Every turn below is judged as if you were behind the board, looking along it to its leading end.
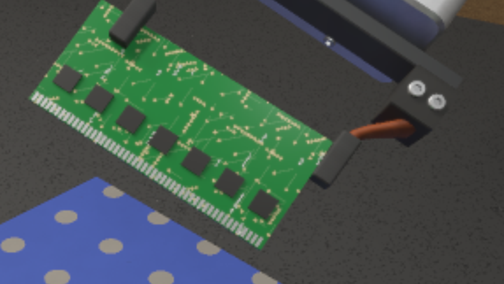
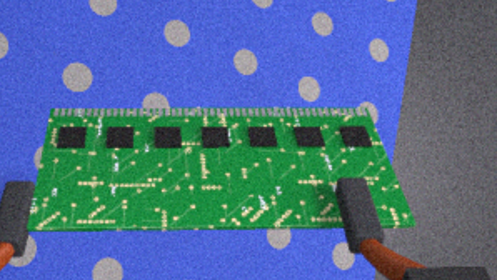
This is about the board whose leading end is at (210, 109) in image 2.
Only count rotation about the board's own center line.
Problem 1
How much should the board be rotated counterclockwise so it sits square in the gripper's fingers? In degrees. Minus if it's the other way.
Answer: 2

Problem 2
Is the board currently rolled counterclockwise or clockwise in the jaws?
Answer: Clockwise
